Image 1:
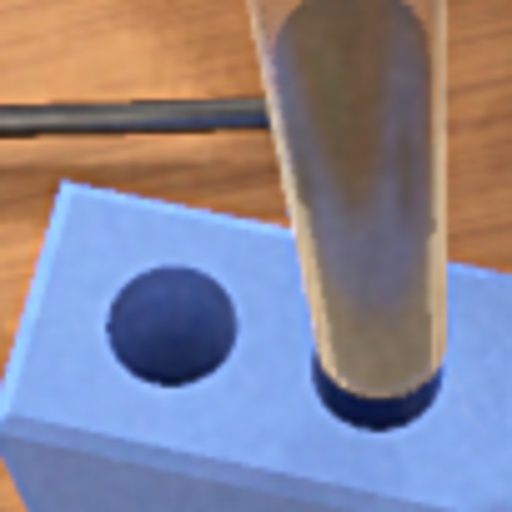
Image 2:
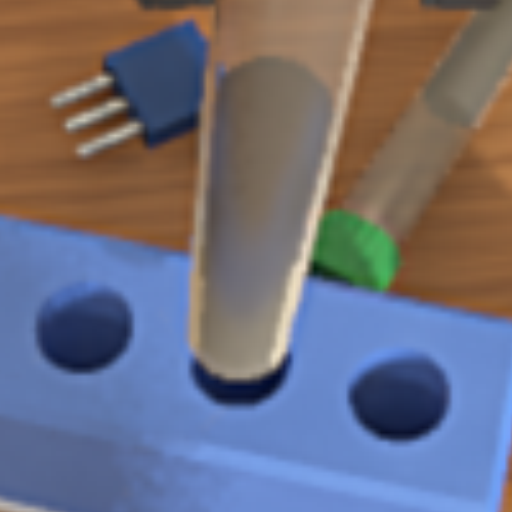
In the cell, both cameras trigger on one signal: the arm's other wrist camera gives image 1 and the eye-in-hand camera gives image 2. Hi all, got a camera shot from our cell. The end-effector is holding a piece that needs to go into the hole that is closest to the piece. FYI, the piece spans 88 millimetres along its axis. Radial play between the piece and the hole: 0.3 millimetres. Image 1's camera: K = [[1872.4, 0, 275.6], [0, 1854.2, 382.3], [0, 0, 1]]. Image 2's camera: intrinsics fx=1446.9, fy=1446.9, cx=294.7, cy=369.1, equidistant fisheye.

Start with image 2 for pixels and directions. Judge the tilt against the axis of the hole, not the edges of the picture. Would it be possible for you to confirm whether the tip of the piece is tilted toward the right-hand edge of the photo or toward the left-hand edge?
It is tilted toward the left-hand edge.
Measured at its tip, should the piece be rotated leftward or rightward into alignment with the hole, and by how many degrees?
Rightward, 5°
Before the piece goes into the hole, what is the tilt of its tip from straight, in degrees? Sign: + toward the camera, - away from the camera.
-2°
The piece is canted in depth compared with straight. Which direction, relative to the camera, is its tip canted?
Away from the camera
